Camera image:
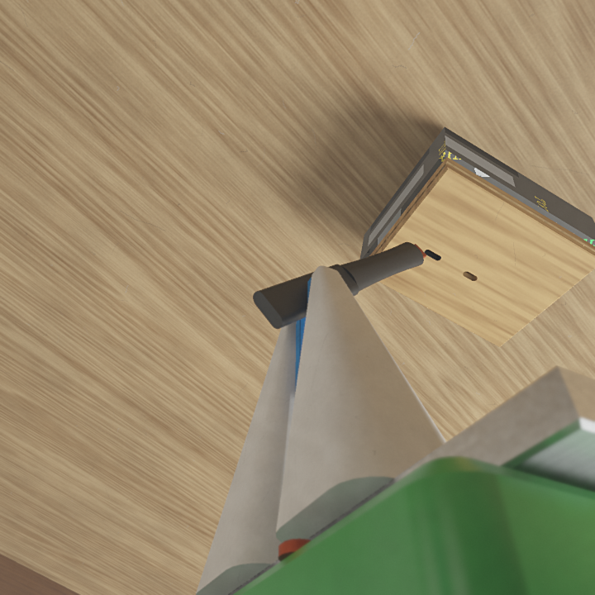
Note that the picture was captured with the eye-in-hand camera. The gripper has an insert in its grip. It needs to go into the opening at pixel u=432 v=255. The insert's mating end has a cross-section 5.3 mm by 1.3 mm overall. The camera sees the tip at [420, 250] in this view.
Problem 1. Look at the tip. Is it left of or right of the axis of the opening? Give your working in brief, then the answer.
Tip at [420, 250], opening at [432, 255]
Gap along the axis ≈ 16.3 mm
Pushed straight in, it lands at [420, 223]
Its miss has a component of 12.1 px left
Scale that way ≈ 3.04 px/mm
Offset = 12.1 / 3.04 = 4.0 mm
Answer: left

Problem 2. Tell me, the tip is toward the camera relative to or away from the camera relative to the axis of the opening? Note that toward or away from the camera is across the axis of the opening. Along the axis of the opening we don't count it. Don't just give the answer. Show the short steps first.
Tip at [420, 250], opening at [432, 255]
Gap along the axis ≈ 16.3 mm
Pushed straight in, it lands at [420, 223]
Its miss has a component of 32.2 px toward the camera
Scale that way ≈ 2.49 px/mm
Offset = 32.2 / 2.49 = 12.9 mm
Answer: toward

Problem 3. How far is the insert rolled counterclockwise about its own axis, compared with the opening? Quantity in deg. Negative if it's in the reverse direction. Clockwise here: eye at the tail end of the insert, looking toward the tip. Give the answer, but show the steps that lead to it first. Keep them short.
Across its tip, its midline runs from [414, 244] to [426, 257]
Matched to the opening, that would run from [414, 244] to [426, 256]
So it's rolled about 1° clockwise
Answer: -1

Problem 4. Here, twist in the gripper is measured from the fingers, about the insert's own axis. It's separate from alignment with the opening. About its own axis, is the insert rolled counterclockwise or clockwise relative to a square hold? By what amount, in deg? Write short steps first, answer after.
Across its tip, its midline runs from [414, 244] to [426, 257]
Square in the fingers, that would run from [414, 244] to [426, 257]
So it's rolled about 0°
Answer: 0 degrees

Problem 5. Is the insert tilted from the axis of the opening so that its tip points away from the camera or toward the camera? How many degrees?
away, 23 degrees

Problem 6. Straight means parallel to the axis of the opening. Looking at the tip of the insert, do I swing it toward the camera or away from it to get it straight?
Toward

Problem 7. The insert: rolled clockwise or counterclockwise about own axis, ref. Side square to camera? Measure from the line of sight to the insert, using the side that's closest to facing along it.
counterclockwise

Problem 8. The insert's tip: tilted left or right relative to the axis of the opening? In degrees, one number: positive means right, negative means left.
+27

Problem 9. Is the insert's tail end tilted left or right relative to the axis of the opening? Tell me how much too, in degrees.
left, 27 degrees
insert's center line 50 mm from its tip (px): [320, 289]
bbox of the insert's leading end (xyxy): [413, 243, 426, 257]
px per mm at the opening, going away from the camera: 2.4
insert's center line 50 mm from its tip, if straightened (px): [417, 370]
